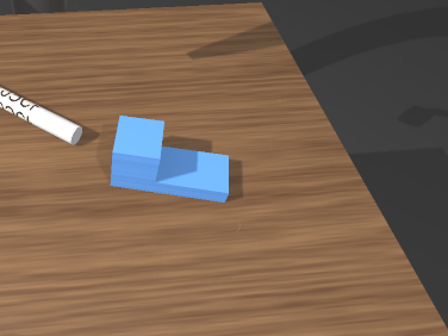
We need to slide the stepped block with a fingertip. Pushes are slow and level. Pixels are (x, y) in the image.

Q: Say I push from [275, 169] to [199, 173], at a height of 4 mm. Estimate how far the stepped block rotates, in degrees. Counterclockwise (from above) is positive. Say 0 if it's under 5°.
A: 0
